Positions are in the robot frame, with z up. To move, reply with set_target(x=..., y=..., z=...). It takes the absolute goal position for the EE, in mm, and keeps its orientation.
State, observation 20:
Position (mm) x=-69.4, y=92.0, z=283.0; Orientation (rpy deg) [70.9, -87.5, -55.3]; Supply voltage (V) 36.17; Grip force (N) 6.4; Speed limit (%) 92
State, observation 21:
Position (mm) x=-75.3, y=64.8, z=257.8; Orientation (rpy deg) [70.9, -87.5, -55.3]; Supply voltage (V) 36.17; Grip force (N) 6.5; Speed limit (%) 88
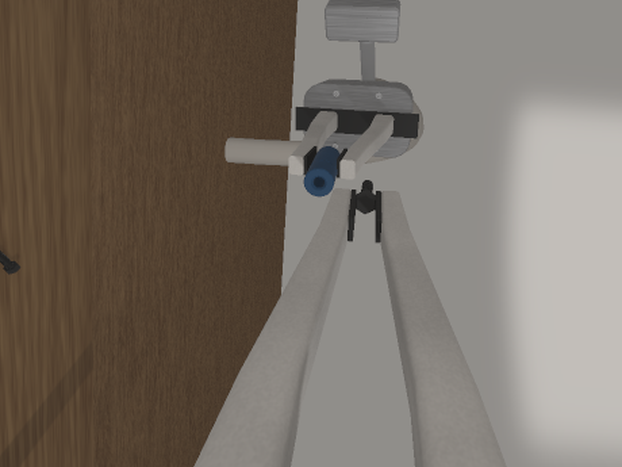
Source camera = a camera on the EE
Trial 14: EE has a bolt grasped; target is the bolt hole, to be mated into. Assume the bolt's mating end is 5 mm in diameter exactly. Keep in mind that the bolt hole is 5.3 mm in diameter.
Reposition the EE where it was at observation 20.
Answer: set_target(x=-69.4, y=92.0, z=283.0)
